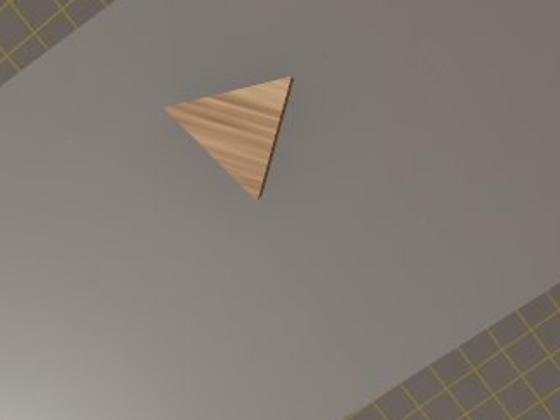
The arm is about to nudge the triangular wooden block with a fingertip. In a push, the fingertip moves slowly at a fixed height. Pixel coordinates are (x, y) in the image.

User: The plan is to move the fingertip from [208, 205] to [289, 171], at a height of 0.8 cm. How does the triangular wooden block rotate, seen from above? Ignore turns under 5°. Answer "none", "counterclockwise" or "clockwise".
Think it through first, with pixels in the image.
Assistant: In the image, it goes mostly right.
The center of mass is at [240, 128].
The push's line passes below the center of mass.
Pushing right, below the center of mass, turns it counterclockwise.
Answer: counterclockwise
